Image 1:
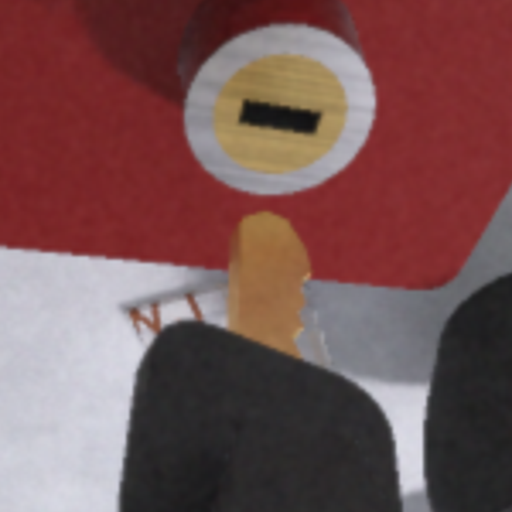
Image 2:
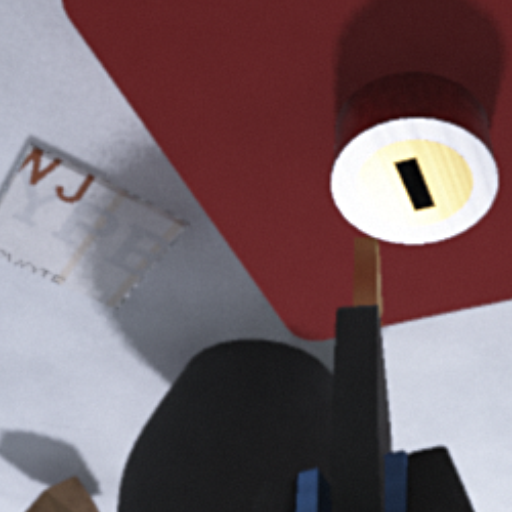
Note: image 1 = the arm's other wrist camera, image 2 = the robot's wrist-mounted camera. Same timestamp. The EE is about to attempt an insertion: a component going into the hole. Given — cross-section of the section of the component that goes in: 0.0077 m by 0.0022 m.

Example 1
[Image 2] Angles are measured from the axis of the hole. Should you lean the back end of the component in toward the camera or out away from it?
away

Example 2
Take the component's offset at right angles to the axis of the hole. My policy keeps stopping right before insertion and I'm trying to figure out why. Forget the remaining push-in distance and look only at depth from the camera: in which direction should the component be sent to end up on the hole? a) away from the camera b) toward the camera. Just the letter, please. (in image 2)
b

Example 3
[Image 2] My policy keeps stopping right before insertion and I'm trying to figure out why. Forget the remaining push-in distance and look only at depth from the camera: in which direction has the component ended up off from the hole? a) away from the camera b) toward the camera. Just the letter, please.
a

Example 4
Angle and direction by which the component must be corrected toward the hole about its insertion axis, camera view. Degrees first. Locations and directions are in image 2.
15° counterclockwise

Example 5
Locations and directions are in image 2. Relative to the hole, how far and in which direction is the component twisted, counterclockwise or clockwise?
It's twisted 15° clockwise.
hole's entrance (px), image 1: x=280, y=117
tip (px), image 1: x=271, y=223
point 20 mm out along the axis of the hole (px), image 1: x=308, y=256
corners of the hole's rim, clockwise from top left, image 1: x=243, y=98, x=323, y=111, x=315, y=135, x=237, y=123
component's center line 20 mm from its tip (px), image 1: x=271, y=369
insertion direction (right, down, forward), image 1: [-0.12, -0.83, 0.55]
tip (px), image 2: x=368, y=249
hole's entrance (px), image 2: x=415, y=184
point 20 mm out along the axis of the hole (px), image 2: x=422, y=314
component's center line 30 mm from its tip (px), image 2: x=368, y=468
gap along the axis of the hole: 9.7 mm
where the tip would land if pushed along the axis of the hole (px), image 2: x=368, y=192
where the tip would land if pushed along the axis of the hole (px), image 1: x=260, y=161

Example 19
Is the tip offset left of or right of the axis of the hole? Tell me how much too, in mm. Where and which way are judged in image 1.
left, 2.9 mm

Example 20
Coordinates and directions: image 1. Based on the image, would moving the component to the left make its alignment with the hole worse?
Yes
